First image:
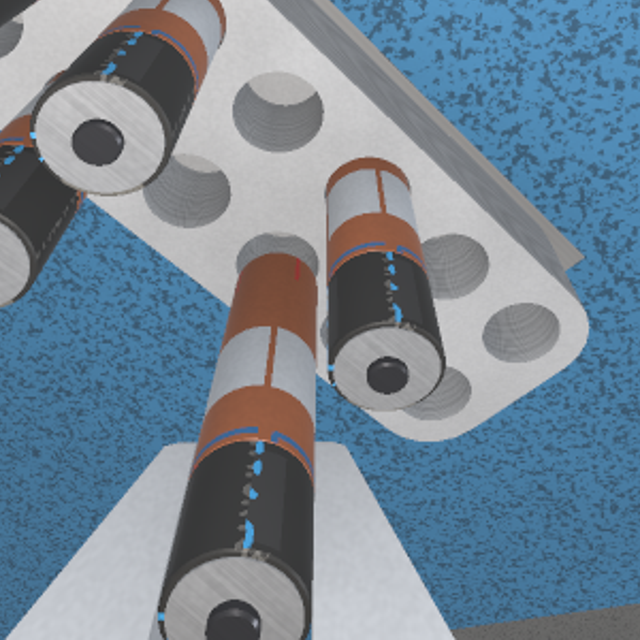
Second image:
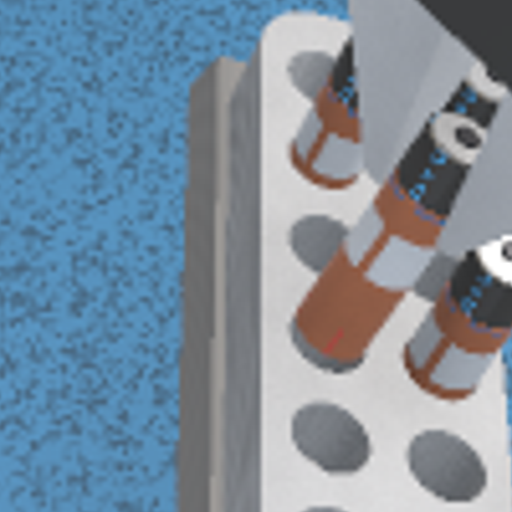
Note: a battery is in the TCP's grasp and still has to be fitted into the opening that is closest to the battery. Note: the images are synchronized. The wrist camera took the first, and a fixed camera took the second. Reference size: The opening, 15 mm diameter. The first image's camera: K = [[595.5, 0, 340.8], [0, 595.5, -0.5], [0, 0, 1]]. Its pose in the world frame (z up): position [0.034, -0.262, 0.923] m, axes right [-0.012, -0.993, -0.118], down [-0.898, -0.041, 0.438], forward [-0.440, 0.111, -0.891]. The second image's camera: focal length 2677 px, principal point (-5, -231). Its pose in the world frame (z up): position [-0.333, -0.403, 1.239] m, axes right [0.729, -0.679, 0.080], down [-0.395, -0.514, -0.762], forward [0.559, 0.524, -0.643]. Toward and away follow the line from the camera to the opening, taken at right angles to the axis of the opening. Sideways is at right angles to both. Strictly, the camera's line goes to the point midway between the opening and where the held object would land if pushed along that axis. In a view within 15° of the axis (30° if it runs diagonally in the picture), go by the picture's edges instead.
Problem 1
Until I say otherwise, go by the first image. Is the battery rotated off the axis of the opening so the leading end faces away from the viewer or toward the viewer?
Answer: Away
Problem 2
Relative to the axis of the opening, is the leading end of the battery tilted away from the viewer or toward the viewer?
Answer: Away
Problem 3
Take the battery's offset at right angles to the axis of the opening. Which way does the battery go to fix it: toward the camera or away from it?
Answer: Toward the camera, 1.8 mm.
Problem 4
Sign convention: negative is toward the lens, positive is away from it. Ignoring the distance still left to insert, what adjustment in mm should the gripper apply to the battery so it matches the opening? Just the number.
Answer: -1.8
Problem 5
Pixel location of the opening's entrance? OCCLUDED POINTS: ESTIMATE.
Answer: (277, 265)
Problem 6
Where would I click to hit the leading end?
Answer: (276, 289)
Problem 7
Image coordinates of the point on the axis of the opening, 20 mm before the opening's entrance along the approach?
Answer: (267, 365)
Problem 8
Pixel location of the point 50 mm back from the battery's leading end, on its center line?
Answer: (234, 620)
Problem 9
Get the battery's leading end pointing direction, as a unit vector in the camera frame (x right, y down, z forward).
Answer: [-0.03, -0.13, 0.99]
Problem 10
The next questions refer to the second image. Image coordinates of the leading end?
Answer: (329, 331)
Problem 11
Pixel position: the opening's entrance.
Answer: (328, 338)
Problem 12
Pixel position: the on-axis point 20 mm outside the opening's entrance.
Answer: (367, 272)
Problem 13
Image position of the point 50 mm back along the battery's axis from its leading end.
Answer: (465, 139)
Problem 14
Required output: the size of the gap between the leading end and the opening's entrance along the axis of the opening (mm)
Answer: 3.6 mm
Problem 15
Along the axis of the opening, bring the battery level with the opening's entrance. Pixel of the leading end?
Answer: (322, 343)
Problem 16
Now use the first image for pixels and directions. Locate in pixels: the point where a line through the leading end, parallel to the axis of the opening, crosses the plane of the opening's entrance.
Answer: (278, 274)
